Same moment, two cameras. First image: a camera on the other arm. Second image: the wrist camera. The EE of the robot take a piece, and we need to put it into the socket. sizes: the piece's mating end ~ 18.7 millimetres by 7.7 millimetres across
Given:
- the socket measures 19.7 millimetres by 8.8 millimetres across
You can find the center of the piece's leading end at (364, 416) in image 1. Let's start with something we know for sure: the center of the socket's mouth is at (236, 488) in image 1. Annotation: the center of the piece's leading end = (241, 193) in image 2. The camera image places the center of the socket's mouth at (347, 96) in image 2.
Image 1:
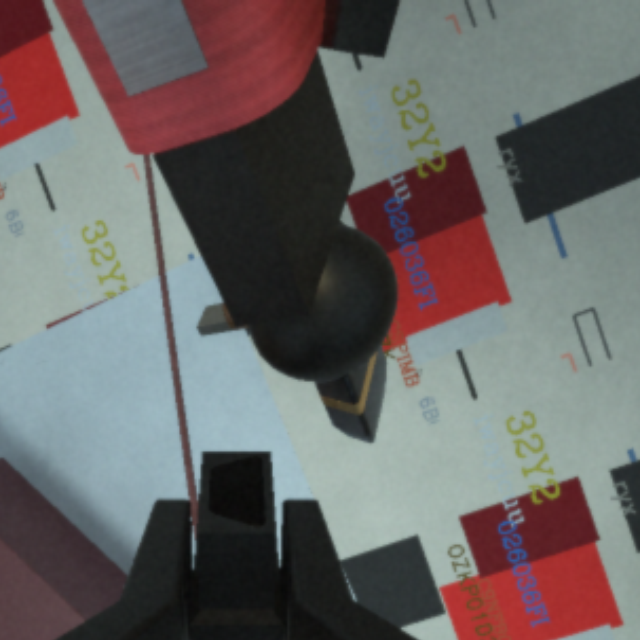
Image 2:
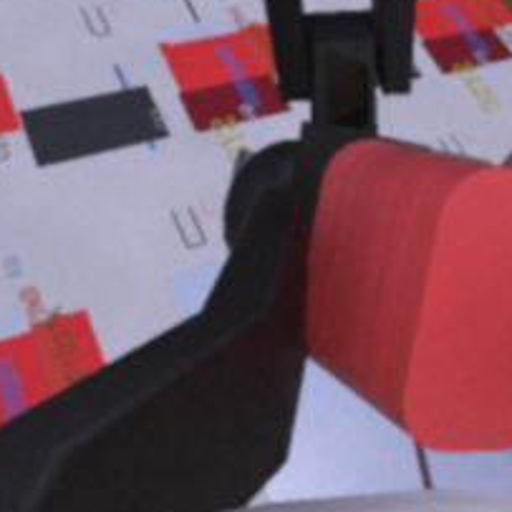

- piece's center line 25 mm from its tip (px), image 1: (320, 300)
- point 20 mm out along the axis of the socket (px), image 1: (236, 374)
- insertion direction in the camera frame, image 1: [0.00, 0.81, 0.58]
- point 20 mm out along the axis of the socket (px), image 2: (354, 128)
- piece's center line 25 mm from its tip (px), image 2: (289, 215)
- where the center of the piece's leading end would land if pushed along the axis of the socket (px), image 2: (242, 187)
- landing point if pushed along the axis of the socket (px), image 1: (363, 431)
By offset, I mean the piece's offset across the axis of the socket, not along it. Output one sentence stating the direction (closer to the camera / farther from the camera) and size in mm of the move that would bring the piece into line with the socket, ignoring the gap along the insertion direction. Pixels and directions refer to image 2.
Move it 19 mm closer to the camera.
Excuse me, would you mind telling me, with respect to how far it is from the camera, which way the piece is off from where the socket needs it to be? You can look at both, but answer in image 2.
Too far from the camera
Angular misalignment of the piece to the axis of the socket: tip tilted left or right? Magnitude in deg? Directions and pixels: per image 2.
22 deg left
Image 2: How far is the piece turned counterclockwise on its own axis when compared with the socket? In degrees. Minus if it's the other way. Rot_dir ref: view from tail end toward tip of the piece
-19
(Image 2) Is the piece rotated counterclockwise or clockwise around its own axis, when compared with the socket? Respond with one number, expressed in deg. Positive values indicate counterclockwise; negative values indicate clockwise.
-19
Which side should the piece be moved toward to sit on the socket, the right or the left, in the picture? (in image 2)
right
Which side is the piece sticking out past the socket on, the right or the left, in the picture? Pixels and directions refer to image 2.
left
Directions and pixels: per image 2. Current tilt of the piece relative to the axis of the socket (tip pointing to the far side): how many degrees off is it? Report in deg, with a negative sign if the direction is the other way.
12
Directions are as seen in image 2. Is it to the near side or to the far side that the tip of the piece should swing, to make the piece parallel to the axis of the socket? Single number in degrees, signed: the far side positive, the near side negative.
-12
